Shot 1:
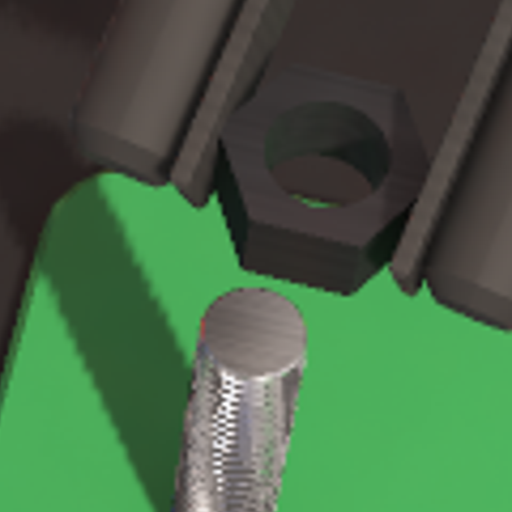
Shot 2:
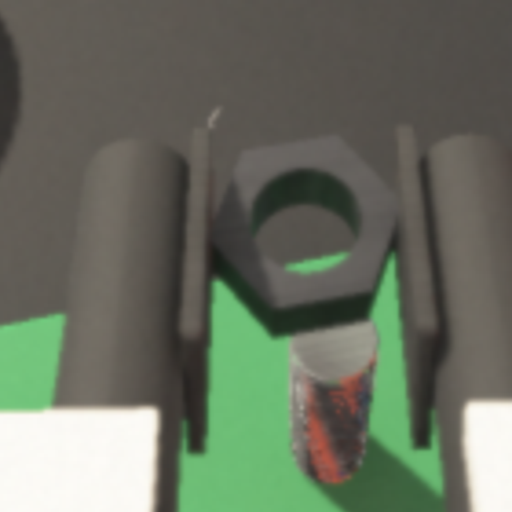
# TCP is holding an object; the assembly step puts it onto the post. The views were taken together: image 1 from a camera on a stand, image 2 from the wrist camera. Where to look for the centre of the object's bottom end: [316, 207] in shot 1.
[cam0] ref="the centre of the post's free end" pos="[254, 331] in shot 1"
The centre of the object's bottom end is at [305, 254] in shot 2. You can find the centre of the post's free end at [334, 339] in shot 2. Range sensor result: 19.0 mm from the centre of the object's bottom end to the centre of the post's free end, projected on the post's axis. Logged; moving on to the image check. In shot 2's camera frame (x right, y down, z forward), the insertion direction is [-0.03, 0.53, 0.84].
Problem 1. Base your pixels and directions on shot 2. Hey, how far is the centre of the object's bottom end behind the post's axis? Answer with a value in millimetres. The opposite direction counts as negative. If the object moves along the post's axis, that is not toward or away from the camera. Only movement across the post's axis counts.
0
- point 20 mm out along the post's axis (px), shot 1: [280, 183]
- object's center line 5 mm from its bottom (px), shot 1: [324, 168]
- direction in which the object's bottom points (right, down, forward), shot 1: [-0.07, 0.59, 0.81]
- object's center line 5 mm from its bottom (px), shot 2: [305, 228]
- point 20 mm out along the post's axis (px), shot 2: [340, 249]
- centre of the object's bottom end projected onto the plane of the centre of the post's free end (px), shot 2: [303, 339]
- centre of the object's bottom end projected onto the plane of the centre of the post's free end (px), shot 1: [289, 346]

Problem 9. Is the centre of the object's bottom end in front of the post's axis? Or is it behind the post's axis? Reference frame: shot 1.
in front
